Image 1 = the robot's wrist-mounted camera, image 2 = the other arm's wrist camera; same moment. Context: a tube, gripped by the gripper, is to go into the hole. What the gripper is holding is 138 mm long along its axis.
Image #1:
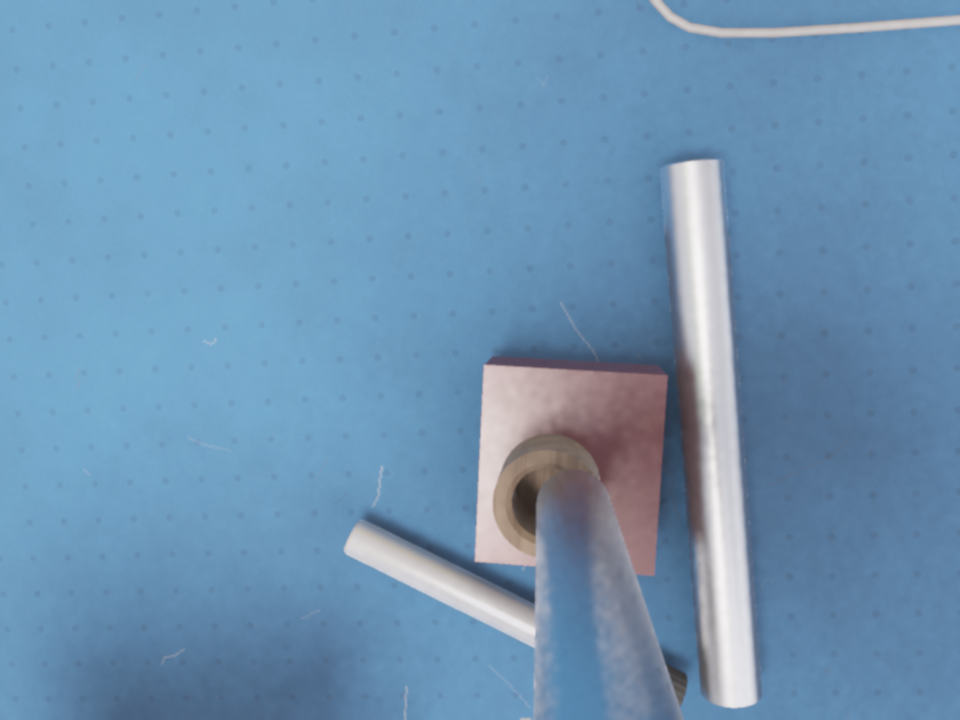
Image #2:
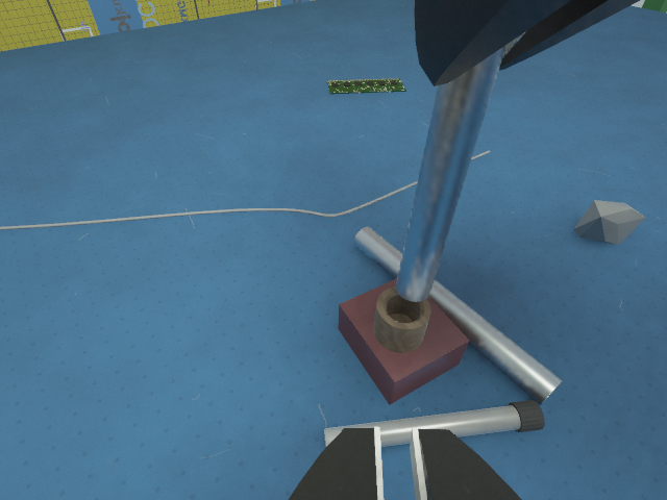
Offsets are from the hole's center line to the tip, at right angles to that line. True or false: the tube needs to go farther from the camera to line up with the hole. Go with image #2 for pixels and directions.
False
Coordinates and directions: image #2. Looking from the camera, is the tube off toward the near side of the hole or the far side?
Far side
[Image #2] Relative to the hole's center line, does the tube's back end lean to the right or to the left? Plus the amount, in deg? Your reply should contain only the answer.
Right, 1°
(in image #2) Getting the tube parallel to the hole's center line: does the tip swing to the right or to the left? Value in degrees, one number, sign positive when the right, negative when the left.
1
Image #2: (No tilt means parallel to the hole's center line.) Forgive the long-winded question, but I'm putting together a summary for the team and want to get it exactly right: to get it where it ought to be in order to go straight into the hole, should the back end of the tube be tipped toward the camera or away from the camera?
Toward
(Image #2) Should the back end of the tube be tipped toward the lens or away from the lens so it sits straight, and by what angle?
Toward the lens, 2°
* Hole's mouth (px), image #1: (547, 504)
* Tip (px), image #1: (573, 505)
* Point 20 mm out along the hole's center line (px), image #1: (544, 532)
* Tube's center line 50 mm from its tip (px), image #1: (587, 593)
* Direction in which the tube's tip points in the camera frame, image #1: [0.07, -0.08, 0.99]
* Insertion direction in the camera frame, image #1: [0.10, -0.08, 0.99]
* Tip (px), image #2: (412, 288)
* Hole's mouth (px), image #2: (403, 306)
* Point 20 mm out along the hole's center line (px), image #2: (410, 277)
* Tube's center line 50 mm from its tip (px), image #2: (436, 197)
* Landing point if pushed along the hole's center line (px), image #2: (410, 298)
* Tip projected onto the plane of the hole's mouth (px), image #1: (573, 496)
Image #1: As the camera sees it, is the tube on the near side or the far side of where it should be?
the near side
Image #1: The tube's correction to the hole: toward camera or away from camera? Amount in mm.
Away from camera, 2.2 mm.
